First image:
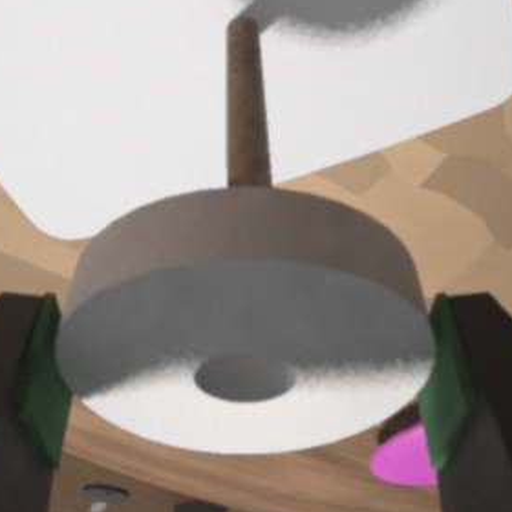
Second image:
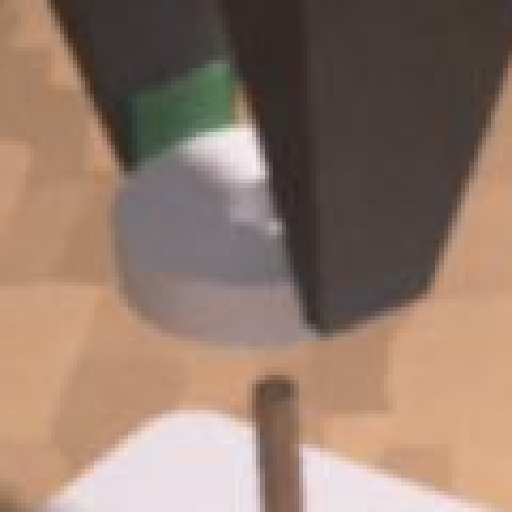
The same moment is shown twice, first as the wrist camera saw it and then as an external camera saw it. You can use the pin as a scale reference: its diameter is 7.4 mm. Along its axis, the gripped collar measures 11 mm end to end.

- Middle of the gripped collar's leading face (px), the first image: (245, 309)
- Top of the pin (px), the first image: (249, 189)
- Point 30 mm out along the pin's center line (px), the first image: (256, 352)
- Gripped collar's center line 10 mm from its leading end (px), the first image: (245, 372)
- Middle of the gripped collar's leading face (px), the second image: (269, 263)
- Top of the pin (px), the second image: (274, 388)
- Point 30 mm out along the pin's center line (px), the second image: (262, 220)
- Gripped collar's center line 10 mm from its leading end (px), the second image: (264, 206)
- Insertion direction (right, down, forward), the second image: [0.05, 0.84, 0.53]
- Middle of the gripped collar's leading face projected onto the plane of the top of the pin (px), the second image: (278, 391)
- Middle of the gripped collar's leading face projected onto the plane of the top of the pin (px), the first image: (241, 190)

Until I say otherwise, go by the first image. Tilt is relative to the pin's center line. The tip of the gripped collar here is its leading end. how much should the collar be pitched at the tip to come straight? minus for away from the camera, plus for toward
+2.0°

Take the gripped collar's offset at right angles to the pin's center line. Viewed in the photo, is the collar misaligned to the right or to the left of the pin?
Left

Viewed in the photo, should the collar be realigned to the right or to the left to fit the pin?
Right

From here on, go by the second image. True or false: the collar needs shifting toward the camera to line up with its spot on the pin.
False

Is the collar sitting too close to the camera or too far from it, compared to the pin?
Too close
